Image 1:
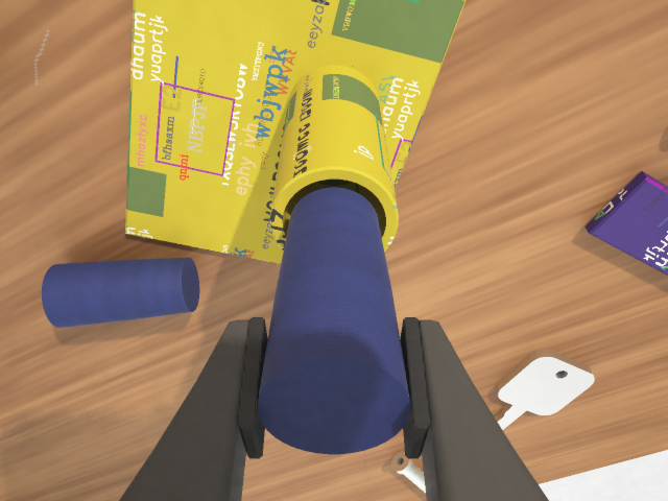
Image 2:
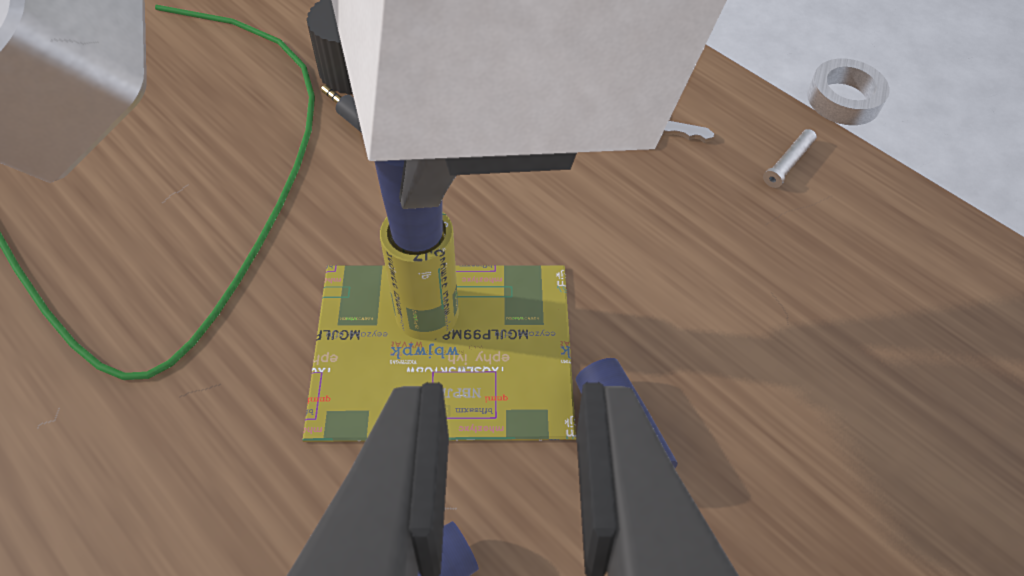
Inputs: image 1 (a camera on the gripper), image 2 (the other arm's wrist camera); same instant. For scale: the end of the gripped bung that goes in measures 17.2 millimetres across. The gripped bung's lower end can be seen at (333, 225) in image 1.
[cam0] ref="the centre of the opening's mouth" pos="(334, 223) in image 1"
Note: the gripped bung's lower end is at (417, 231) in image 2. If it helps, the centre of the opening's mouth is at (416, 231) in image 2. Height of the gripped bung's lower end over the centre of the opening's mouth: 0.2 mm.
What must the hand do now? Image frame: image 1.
It's lined up and straight, so guide it straight in.
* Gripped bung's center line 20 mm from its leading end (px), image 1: (333, 305)
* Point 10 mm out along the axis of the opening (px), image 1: (334, 260)
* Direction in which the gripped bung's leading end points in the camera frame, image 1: [0.00, -0.61, 0.79]
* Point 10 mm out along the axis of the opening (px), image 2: (413, 210)
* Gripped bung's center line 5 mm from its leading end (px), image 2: (415, 220)
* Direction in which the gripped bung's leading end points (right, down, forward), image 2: [-0.02, 0.56, 0.83]
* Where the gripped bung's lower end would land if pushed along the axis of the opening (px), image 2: (417, 231)
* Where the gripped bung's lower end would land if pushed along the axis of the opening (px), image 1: (333, 224)
